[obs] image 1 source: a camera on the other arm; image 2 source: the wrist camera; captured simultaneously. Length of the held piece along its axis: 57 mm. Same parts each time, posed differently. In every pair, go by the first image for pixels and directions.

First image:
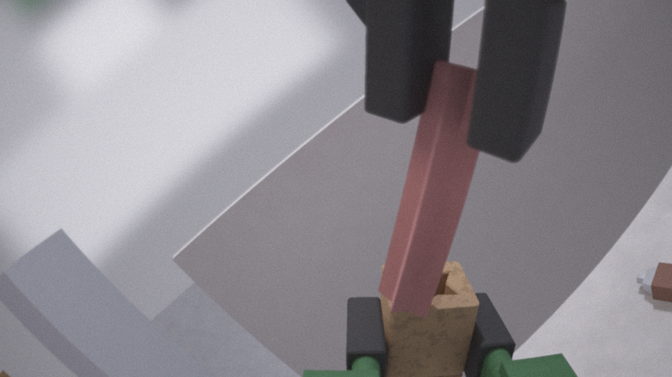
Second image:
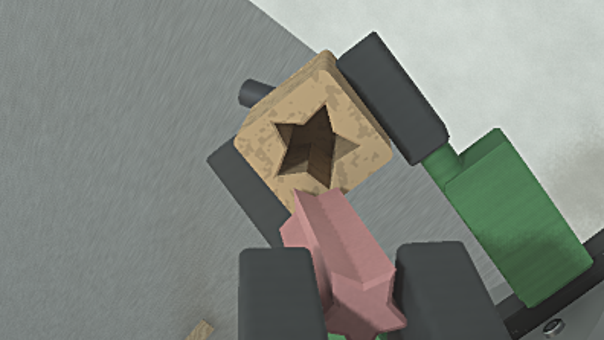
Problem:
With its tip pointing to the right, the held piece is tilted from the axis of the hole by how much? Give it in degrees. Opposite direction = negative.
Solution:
-10.3
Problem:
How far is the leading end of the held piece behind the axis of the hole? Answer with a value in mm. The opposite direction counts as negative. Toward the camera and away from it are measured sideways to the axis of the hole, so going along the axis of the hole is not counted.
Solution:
-12.2
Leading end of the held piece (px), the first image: (405, 302)
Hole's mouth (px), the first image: (427, 283)

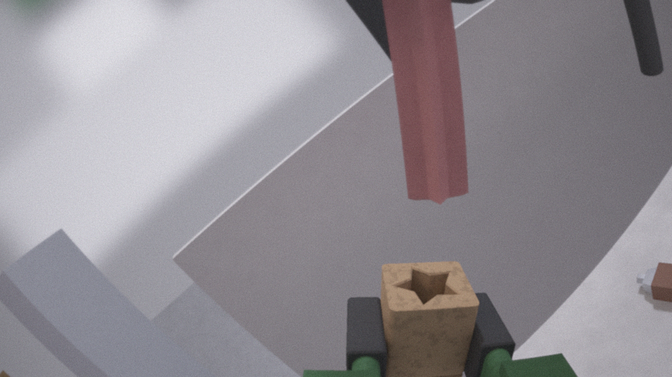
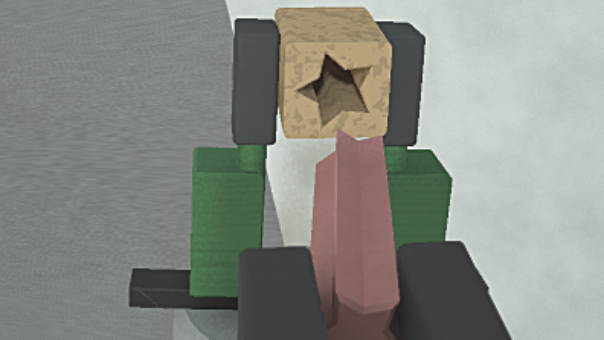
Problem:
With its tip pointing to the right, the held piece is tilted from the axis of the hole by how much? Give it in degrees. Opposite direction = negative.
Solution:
8.0
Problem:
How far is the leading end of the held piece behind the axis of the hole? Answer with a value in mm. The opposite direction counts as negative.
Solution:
-3.4
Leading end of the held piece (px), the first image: (437, 194)
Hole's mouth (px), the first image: (427, 283)

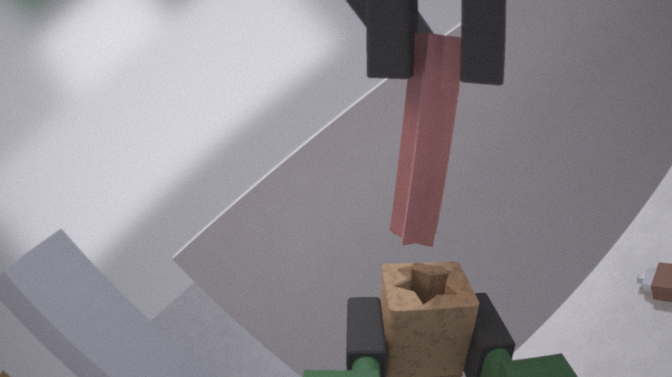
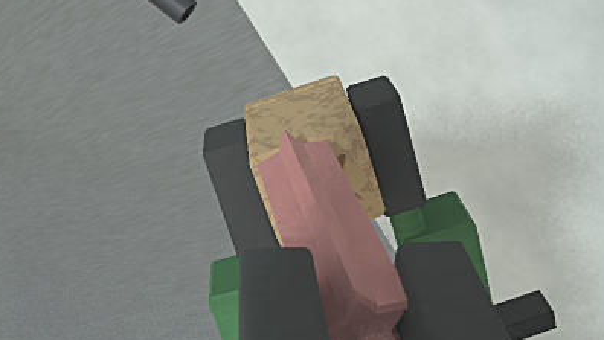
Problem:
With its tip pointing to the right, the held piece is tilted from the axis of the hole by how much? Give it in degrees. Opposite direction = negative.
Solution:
-4.8
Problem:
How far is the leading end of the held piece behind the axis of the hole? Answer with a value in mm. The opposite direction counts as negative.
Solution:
10.8
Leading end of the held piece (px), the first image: (414, 237)
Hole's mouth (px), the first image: (427, 283)
